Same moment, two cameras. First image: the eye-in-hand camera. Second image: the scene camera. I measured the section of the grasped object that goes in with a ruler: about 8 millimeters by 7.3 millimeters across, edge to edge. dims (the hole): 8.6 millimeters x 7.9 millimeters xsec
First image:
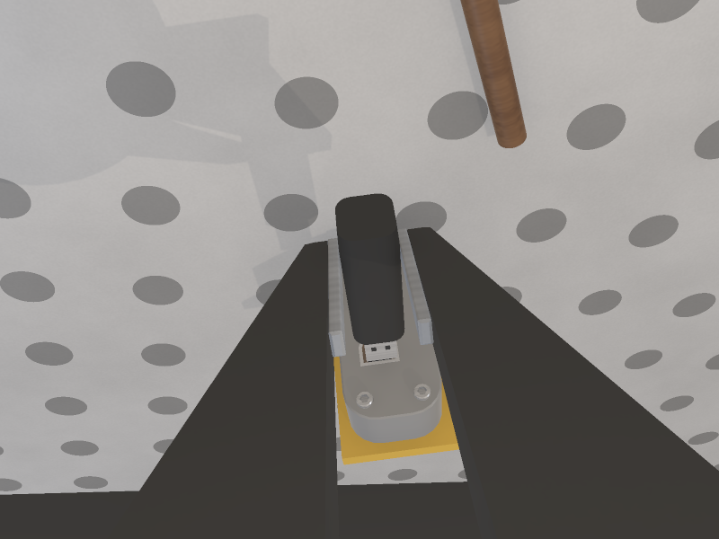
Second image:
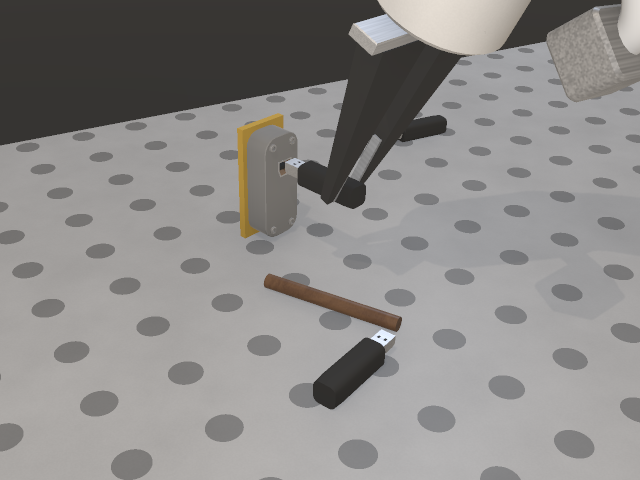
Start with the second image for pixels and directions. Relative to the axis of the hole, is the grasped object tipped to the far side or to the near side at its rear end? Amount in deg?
1 deg to the near side
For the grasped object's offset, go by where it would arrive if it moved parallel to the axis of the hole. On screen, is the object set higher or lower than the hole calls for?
higher
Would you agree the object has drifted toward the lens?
Yes
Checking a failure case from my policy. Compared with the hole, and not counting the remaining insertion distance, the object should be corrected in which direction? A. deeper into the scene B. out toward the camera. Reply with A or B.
A
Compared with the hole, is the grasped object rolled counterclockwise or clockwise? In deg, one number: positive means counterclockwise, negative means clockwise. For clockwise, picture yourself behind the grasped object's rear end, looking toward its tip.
0
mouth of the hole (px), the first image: (378, 348)
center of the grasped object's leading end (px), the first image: (380, 348)
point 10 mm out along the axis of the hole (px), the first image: (375, 327)
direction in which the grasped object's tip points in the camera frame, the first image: [0.08, 0.62, 0.78]
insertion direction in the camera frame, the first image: [0.10, 0.61, 0.78]
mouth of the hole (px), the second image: (284, 167)
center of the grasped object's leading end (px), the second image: (289, 165)
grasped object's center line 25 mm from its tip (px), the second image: (322, 180)
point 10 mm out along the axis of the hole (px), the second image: (297, 173)
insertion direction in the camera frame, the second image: [-0.73, -0.36, 0.58]
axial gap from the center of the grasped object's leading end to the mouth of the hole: 4 mm
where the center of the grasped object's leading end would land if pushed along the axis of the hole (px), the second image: (283, 163)
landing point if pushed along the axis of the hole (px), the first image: (381, 356)
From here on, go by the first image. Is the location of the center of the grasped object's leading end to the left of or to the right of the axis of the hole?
right
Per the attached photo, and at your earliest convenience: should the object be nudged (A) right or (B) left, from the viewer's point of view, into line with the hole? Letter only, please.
B
